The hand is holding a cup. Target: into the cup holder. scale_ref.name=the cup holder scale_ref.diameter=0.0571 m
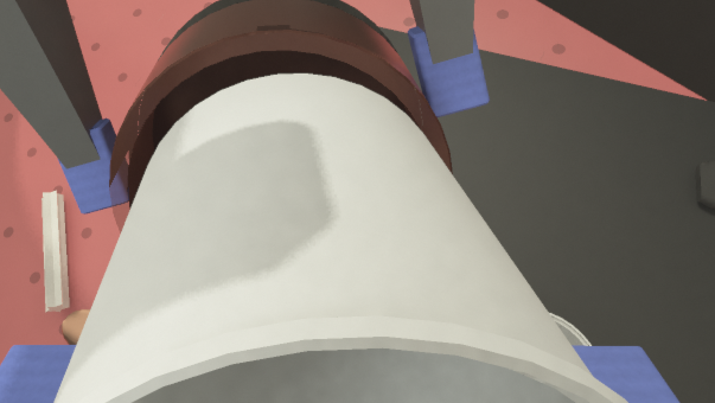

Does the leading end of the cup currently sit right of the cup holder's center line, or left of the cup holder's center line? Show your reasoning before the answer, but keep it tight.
Leading end at x=292, y=217, cup holder at x=280, y=197
Gap along the axis ≈ 5.0 mm
Pushed straight in, it lands at x=292, y=203
Its miss has a component of 12.0 px right
Scale that way ≈ 5.36 px/mm
Offset = 12.0 / 5.36 = 2.2 mm
=> right

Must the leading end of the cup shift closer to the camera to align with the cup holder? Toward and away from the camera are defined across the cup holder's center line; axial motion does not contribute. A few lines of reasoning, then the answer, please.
Leading end at x=292, y=217, cup holder at x=280, y=197
Gap along the axis ≈ 5.0 mm
Pushed straight in, it lands at x=292, y=203
Its miss has a component of 6.2 px farther from the camera
Scale that way ≈ 4.66 px/mm
Offset = 6.2 / 4.66 = 1.3 mm
=> yes

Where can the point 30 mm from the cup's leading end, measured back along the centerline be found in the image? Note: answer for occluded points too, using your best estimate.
x=306, y=338

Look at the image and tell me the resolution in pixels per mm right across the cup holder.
5.4

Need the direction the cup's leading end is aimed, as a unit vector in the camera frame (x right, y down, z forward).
[-0.02, -0.38, 0.93]

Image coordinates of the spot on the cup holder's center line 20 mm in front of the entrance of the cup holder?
x=280, y=262

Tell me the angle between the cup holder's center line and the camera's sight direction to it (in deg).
30°

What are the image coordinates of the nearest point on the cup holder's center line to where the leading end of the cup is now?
x=280, y=211
